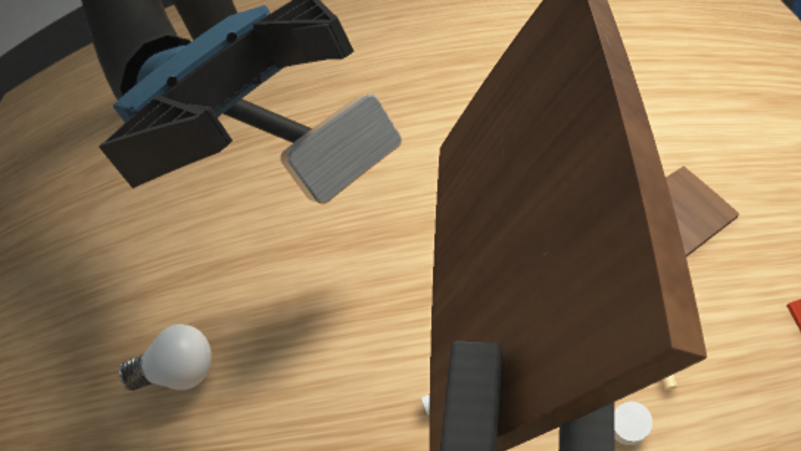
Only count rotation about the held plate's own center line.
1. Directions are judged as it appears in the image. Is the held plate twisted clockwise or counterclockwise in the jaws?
clockwise
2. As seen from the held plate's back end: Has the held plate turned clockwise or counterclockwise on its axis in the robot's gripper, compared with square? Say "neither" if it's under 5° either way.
clockwise
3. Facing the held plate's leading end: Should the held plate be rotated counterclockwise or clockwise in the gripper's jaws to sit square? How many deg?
clockwise, 31°
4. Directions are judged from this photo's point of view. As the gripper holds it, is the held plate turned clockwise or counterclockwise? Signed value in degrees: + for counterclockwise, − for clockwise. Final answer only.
-31
